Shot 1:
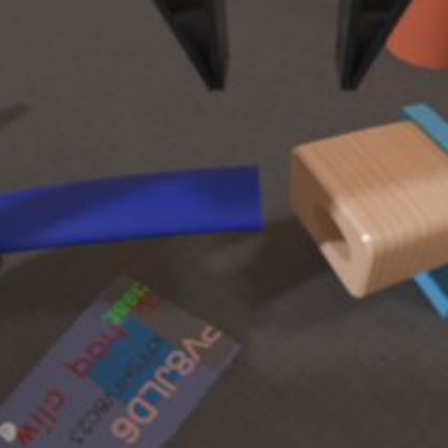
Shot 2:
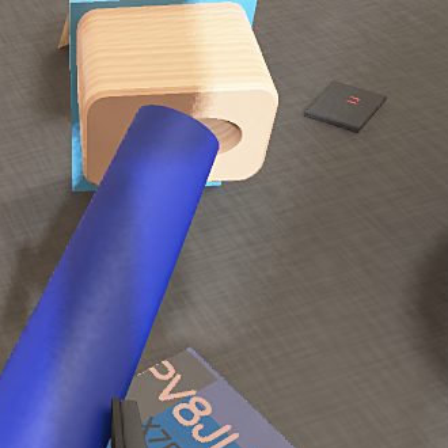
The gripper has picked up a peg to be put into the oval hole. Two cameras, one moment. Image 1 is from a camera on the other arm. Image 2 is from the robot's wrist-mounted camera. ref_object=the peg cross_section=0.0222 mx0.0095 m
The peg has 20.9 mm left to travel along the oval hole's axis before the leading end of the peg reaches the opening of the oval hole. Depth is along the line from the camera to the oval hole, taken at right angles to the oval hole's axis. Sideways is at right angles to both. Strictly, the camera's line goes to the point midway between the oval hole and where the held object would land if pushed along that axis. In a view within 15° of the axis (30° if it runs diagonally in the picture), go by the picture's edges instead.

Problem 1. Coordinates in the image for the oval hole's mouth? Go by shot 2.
(197, 138)

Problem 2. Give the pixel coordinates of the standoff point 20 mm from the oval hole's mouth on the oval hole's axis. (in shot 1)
(276, 251)

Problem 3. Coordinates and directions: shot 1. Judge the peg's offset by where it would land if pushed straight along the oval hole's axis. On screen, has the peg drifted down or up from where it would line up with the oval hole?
Up

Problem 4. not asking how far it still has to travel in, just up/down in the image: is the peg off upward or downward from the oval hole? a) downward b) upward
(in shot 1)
b

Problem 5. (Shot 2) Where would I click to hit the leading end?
(178, 130)

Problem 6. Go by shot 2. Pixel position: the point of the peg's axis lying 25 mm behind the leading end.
(151, 191)

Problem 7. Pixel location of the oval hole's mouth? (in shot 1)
(331, 232)

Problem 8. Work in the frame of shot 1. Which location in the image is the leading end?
(260, 196)

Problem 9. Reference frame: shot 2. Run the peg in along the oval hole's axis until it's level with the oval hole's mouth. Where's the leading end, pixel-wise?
(168, 86)

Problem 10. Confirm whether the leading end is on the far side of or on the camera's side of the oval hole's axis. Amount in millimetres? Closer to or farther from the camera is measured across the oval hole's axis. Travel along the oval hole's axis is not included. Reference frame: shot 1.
5.4 mm to the camera's side

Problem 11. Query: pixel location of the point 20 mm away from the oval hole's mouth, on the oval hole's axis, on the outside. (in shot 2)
(207, 181)

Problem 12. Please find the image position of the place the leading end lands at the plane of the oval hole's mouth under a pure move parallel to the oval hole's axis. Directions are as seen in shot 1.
(321, 177)

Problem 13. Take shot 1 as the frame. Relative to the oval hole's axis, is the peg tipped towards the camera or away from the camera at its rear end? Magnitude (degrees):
14° away

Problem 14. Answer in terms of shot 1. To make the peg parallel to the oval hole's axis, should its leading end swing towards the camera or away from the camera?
Away

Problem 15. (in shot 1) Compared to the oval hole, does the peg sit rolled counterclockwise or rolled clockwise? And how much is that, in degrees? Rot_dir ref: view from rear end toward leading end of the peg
18° clockwise

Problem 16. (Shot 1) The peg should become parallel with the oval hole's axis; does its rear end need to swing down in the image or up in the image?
Down

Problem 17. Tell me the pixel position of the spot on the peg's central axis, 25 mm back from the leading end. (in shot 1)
(177, 201)
